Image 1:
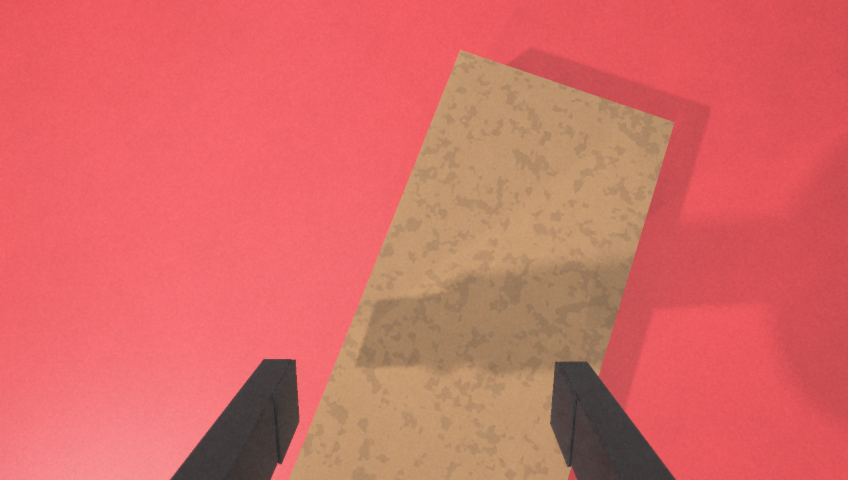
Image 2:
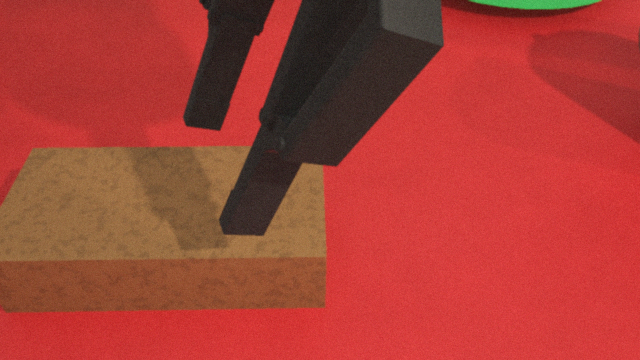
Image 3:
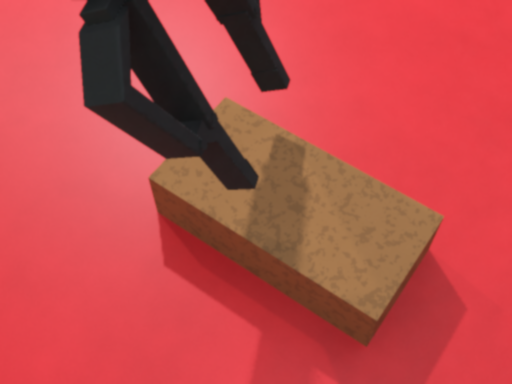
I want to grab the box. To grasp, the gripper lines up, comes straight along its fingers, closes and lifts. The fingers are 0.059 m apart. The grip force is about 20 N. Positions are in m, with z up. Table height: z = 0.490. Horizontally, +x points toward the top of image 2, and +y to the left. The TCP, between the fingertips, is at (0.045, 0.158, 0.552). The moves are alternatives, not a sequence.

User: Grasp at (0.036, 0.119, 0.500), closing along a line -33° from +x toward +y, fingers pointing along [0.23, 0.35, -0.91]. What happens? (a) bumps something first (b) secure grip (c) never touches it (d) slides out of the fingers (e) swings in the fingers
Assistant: d

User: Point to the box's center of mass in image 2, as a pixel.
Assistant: (172, 224)

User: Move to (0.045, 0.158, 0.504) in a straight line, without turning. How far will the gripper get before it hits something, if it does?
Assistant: About 0.022 m
